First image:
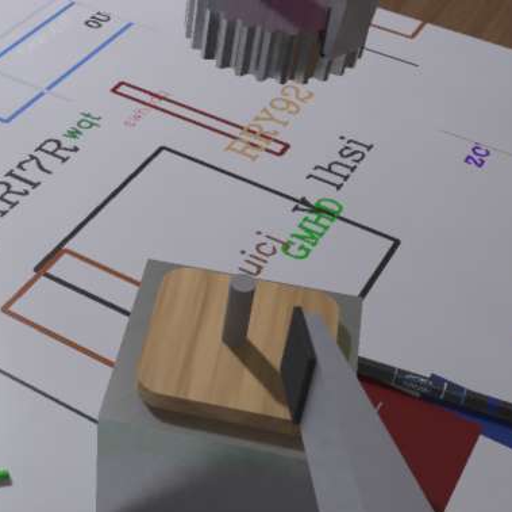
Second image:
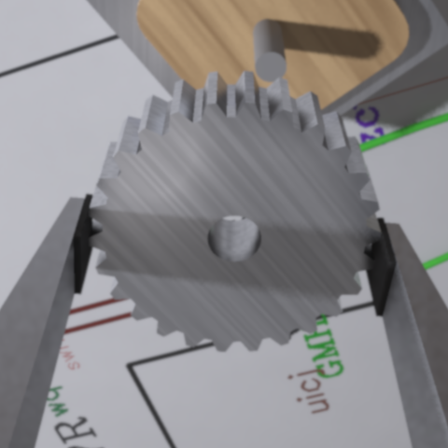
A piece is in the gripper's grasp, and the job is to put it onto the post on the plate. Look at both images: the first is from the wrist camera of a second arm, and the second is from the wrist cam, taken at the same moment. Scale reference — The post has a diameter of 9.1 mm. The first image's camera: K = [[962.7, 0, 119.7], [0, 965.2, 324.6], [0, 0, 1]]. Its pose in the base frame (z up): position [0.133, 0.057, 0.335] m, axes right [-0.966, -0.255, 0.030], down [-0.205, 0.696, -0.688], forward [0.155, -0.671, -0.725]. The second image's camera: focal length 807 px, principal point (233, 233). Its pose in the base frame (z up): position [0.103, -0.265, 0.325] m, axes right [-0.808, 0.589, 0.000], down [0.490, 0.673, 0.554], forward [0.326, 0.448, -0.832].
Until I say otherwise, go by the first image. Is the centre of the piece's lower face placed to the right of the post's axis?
No
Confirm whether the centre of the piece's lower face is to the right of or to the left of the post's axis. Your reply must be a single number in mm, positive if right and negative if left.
-3
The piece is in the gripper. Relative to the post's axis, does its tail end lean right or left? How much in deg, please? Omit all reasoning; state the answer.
1° right
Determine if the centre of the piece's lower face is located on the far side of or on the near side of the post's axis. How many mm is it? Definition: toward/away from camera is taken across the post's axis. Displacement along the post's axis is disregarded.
13 mm to the far side
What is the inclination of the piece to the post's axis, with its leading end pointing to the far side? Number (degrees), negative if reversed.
-2
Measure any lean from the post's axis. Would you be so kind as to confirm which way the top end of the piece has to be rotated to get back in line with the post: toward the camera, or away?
Toward
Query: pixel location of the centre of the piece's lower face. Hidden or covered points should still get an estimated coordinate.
(273, 36)
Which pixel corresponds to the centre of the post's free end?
(243, 282)
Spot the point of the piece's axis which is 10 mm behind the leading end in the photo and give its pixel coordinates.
(279, 3)
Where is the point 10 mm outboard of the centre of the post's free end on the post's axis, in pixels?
(246, 260)
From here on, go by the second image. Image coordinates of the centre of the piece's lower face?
(234, 199)
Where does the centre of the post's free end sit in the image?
(270, 67)
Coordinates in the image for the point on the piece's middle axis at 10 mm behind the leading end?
(234, 226)
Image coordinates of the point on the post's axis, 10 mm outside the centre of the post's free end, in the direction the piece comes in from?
(272, 81)
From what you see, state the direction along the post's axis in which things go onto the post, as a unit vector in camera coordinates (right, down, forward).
[0.00, -0.55, 0.83]
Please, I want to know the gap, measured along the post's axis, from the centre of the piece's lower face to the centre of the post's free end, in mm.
86
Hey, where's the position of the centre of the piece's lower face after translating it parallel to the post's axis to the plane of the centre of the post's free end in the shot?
(234, 40)
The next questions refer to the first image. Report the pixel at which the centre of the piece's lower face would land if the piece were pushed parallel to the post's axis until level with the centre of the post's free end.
(238, 256)
